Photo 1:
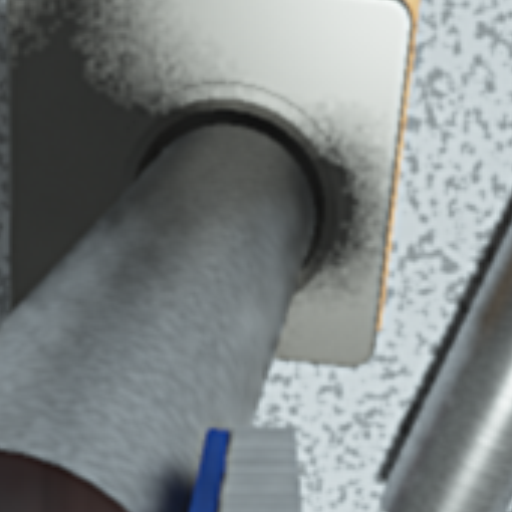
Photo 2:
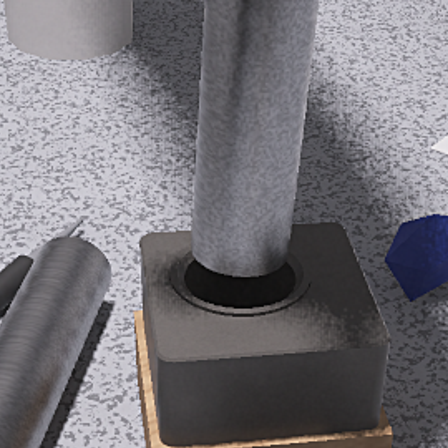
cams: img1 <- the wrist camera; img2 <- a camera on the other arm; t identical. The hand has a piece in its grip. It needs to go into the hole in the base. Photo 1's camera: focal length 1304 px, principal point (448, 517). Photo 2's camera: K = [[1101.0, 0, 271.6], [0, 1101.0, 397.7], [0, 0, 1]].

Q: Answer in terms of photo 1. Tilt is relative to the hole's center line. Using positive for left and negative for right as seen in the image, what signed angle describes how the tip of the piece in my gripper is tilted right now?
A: -3°
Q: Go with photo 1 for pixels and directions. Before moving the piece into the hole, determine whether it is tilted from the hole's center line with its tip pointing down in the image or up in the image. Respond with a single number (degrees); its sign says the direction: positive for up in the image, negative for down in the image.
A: 0
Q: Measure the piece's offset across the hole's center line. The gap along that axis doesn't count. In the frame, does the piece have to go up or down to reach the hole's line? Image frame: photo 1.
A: It has to go down in the frame.
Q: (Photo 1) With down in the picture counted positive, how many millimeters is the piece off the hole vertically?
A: -1.6 mm
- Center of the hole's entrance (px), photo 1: (228, 210)
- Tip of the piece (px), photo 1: (229, 212)
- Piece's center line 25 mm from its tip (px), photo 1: (205, 253)
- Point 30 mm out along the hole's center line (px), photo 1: (212, 258)
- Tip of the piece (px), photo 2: (239, 249)
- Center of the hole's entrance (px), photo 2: (240, 271)
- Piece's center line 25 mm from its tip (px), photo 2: (246, 169)
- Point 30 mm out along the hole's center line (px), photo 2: (242, 178)
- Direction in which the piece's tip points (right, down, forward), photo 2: [-0.10, 0.77, 0.63]
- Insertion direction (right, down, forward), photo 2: [-0.04, 0.76, 0.65]
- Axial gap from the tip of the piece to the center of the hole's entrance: 8.5 mm
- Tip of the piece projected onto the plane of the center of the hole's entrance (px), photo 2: (239, 275)
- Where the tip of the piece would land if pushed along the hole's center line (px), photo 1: (233, 200)
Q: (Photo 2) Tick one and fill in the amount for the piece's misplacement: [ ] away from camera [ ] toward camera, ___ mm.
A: Toward camera, 1.8 mm
